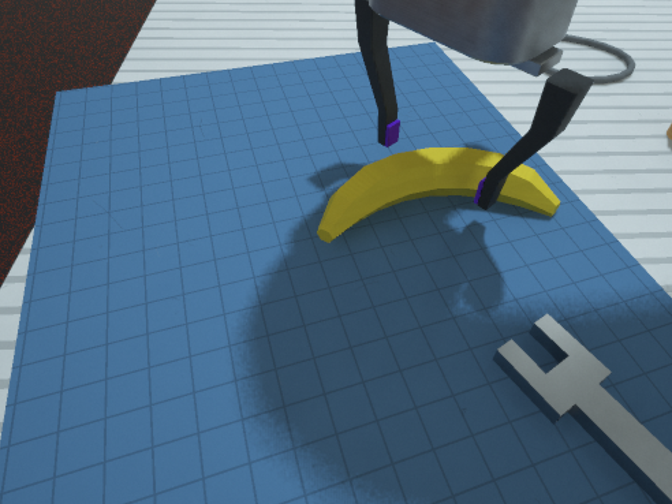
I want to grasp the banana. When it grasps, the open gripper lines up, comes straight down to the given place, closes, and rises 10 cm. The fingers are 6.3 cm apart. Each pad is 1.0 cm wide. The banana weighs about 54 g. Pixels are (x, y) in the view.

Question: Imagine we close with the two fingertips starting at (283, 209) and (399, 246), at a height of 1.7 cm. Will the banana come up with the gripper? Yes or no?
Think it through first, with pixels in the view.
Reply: Way in: clear.
Between the pads: nothing. They close 0.6 cm short of it.
Answer: No
